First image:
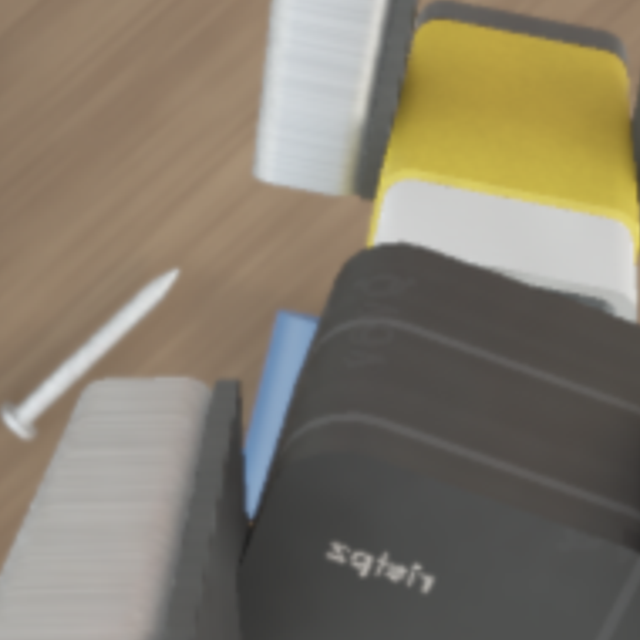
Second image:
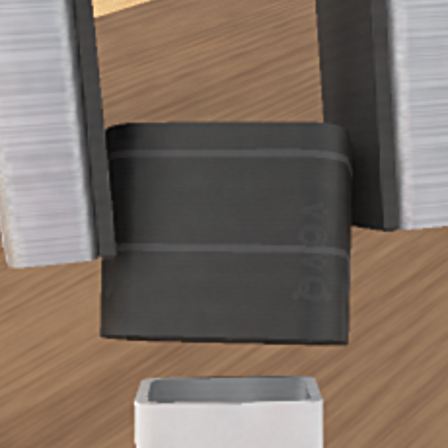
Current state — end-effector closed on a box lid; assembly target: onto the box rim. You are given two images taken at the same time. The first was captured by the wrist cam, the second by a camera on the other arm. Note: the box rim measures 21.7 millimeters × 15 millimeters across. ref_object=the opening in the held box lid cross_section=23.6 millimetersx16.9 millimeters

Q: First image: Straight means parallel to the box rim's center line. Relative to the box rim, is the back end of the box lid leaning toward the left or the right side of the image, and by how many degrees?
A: Toward the left side, 4 degrees
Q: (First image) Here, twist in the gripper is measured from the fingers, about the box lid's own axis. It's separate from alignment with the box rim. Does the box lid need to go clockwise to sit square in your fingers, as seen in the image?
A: No
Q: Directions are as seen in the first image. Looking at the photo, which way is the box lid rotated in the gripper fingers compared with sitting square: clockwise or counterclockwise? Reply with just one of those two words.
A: clockwise
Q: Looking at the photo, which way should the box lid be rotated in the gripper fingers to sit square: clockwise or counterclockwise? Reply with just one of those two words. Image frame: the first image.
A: counterclockwise
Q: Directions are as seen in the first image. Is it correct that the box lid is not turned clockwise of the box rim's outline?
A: No
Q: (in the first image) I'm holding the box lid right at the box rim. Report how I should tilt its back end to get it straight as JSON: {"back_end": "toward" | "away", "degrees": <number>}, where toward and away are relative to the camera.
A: {"back_end": "toward", "degrees": 11}
